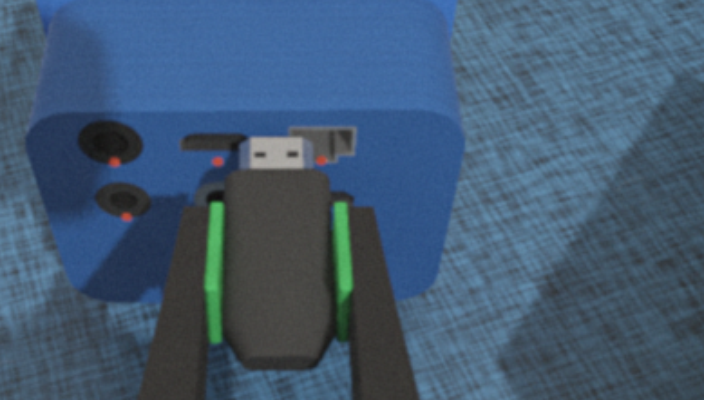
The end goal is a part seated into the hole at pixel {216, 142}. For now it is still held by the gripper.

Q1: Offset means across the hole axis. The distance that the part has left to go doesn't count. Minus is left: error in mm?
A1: 11.8 mm

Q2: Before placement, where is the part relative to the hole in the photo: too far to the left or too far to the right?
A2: It's too far to the right.

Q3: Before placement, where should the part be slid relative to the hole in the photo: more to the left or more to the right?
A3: It should be slid more to the left.

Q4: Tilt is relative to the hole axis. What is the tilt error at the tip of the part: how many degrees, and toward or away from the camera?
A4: 5° toward the camera

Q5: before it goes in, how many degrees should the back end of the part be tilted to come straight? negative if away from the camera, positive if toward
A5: +5°

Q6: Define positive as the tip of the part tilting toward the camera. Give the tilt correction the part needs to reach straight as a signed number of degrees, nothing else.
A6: -5

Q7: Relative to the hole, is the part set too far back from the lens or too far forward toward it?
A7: Too far forward toward the lens, 3.2 mm.

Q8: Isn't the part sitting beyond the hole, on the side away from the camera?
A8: No

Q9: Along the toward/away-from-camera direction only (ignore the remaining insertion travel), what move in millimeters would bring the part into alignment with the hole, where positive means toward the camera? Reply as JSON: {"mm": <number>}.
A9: {"mm": -3.2}
